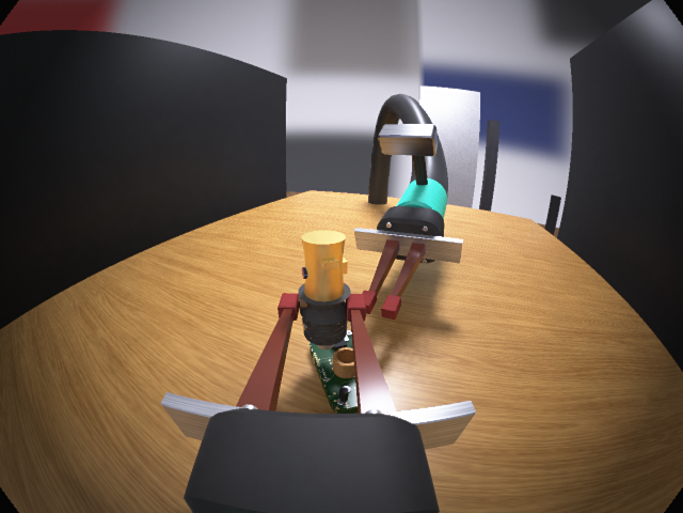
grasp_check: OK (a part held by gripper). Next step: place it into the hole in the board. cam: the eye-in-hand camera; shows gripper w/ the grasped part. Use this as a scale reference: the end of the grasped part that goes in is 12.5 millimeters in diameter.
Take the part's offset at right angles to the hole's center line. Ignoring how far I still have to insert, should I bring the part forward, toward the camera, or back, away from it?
I should bring it forward.
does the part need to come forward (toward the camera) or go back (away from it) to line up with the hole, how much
forward, 8.7 mm
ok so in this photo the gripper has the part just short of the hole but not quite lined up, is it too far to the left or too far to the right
too far to the left
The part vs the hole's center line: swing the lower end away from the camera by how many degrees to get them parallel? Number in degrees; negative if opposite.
0
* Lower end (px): [325, 344]
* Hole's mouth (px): [346, 356]
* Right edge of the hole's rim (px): [357, 356]
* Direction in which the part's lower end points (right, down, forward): [-0.01, 0.92, 0.39]
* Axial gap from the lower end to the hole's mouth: 2.3 mm
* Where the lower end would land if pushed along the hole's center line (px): [325, 346]
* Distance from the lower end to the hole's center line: 16.1 mm
